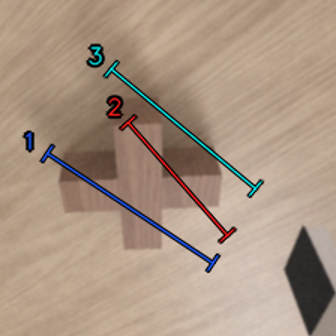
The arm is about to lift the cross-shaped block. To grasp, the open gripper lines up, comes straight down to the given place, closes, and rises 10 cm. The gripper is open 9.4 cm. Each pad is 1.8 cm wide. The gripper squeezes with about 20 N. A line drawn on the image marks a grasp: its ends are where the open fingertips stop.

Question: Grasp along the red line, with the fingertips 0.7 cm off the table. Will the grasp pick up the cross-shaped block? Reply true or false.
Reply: false
